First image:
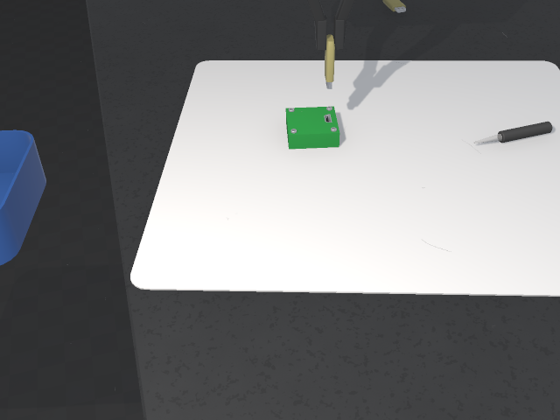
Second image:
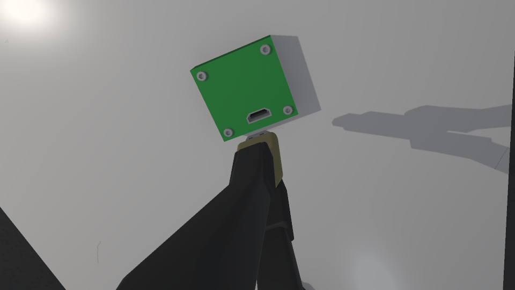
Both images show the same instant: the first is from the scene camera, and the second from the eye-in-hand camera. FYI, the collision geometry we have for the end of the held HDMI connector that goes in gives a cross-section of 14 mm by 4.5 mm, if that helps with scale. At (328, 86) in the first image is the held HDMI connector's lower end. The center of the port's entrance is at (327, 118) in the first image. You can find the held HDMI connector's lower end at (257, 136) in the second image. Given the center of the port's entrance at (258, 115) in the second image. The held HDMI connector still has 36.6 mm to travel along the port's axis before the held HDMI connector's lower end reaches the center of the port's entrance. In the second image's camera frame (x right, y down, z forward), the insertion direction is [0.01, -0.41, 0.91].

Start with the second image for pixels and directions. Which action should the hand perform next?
It's lined up and straight, so slide it straight in.

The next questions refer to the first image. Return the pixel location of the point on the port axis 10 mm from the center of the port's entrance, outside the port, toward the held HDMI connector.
(328, 109)

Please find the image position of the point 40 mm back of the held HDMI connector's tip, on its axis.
(329, 47)

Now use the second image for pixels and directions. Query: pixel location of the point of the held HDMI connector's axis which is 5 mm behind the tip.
(257, 140)

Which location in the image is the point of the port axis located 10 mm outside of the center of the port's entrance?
(258, 120)

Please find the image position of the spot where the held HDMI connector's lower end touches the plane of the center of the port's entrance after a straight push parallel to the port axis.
(258, 115)

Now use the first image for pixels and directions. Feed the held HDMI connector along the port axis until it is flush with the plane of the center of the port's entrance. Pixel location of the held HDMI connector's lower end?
(327, 118)

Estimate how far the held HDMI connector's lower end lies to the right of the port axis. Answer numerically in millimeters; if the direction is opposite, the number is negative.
0
